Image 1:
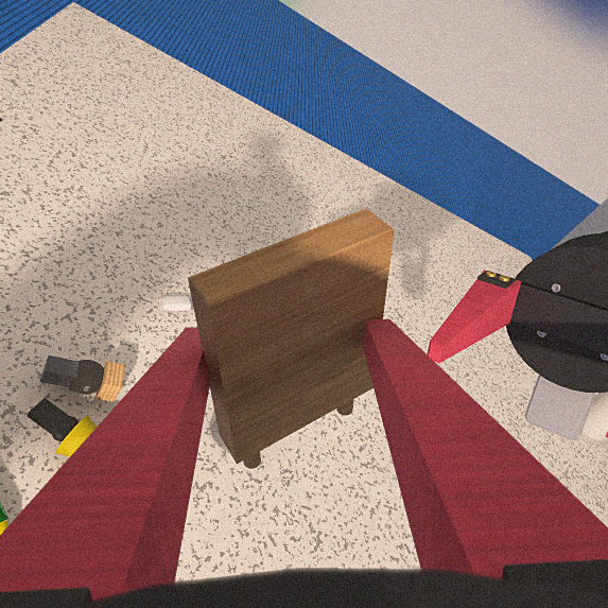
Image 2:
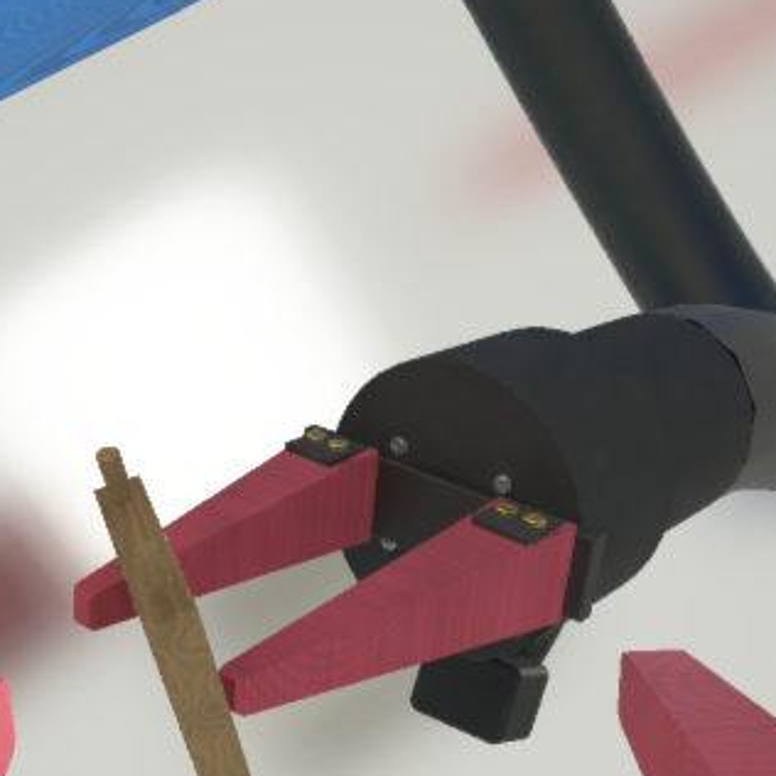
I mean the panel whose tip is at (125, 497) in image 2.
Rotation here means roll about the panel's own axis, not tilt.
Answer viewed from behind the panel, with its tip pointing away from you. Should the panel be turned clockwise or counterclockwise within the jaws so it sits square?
Clockwise

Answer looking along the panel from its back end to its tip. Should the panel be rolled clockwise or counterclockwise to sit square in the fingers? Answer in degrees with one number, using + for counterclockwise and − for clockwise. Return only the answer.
-30

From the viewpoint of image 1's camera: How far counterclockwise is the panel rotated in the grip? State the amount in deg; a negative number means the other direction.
30

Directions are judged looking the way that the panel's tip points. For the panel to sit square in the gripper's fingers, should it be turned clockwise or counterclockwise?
Clockwise
